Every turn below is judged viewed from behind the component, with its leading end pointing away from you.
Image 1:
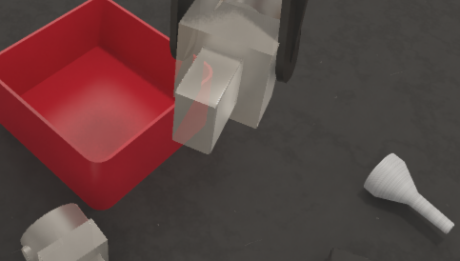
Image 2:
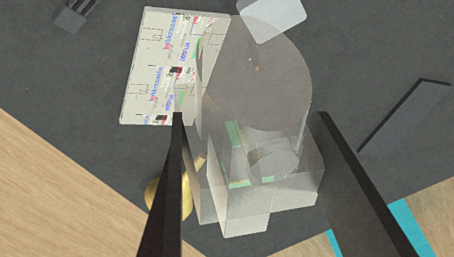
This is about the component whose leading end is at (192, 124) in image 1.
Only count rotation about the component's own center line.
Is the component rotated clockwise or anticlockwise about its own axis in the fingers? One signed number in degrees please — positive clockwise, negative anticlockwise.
-11
